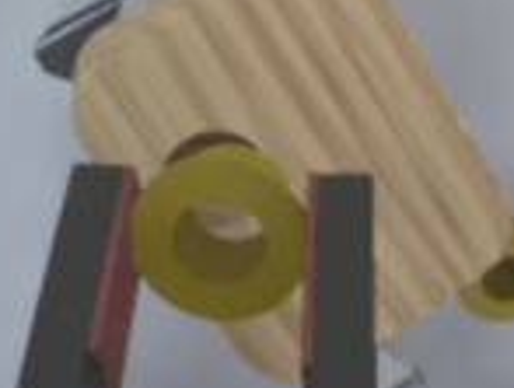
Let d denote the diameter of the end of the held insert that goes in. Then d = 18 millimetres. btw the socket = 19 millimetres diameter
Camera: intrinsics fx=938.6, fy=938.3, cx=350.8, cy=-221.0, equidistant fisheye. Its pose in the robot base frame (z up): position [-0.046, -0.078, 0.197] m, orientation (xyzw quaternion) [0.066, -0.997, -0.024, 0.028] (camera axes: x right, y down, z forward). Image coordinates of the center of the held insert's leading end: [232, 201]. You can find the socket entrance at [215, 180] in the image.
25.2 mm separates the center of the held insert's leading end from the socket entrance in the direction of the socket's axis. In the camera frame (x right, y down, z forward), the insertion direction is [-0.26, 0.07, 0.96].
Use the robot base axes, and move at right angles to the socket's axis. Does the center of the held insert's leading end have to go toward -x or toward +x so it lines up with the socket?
-x

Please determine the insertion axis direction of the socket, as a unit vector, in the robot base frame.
[0.19, 0.14, -0.97]

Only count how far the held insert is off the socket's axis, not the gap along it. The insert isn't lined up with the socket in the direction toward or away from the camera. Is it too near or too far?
Too near

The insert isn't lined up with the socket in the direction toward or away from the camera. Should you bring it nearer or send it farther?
Farther

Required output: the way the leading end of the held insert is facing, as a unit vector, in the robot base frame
[-0.07, 0.12, -0.99]

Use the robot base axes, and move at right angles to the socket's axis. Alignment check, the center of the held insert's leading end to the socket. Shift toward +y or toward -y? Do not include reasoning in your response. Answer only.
+y

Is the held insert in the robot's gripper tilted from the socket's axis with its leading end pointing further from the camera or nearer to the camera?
Further

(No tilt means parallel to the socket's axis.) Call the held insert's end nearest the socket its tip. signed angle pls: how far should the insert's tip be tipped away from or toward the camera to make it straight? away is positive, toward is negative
-5°

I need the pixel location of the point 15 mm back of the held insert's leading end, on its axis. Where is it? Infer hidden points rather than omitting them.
[219, 240]

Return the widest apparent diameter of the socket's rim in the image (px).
108 px

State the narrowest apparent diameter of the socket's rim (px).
98 px

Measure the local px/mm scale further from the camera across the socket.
5.2

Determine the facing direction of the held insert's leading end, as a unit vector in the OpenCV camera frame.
[0.00, 0.08, 1.00]

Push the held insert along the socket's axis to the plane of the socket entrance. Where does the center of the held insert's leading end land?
[212, 148]
